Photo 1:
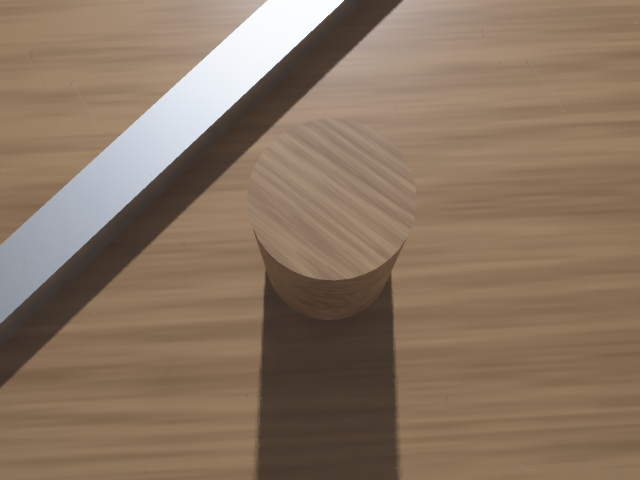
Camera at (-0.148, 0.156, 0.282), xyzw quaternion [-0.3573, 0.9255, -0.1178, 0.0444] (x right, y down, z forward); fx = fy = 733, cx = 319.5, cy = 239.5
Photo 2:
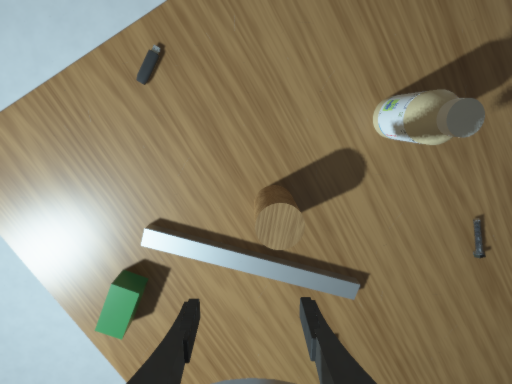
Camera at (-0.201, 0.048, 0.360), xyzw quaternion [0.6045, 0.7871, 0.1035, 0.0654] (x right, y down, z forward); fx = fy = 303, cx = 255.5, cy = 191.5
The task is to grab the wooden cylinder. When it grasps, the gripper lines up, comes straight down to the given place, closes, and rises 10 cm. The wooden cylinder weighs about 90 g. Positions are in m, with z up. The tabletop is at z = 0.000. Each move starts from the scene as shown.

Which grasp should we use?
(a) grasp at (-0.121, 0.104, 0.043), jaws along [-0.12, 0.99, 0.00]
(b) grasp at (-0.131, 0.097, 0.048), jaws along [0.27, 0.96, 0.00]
(a)
